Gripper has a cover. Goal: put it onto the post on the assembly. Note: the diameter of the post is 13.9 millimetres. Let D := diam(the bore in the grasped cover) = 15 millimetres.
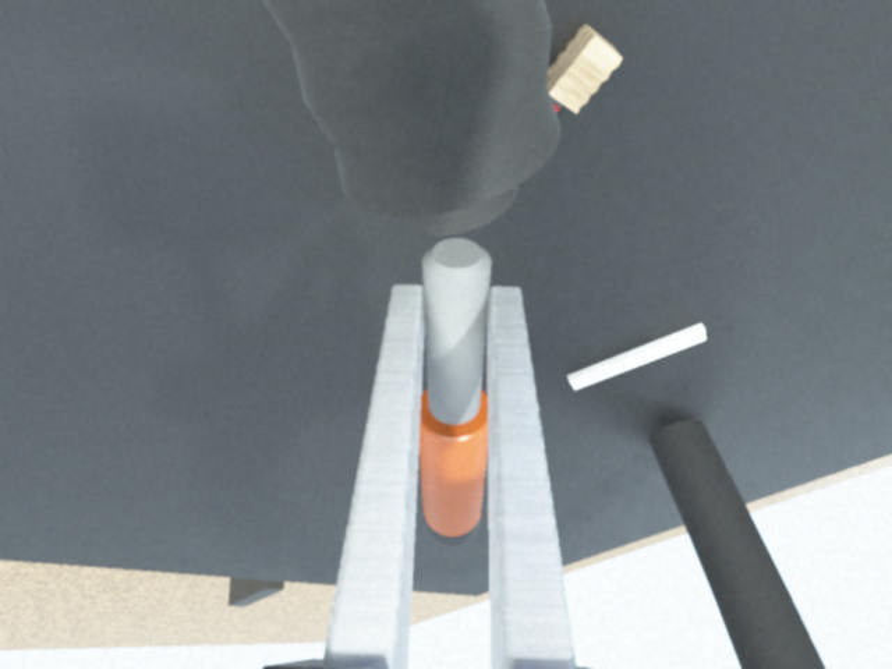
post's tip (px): [457, 252]
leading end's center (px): [459, 199]
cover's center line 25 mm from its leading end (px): [422, 55]
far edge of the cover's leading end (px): [460, 169]
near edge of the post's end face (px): [456, 268]
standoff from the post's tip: 12 mm
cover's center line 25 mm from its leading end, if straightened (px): [462, 50]
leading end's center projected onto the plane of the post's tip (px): [458, 253]
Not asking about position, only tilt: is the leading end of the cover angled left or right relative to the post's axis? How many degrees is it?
right, 14°
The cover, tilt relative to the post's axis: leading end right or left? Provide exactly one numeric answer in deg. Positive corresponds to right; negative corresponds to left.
14
